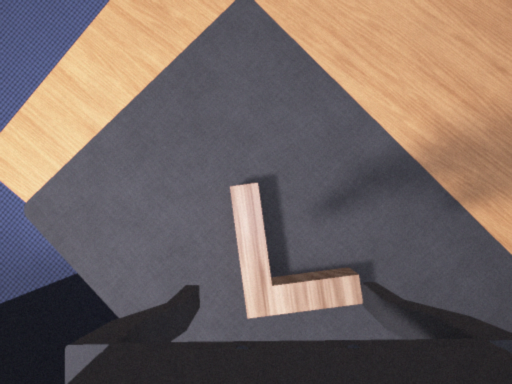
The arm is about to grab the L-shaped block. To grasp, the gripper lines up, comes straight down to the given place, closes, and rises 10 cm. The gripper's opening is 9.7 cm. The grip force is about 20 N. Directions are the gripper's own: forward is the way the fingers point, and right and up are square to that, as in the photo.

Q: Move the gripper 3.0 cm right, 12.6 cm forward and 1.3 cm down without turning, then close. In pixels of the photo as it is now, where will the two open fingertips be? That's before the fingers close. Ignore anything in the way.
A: (255, 265) and (346, 264)

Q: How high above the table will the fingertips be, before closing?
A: 0.9 cm

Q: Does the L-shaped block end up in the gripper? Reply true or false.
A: false
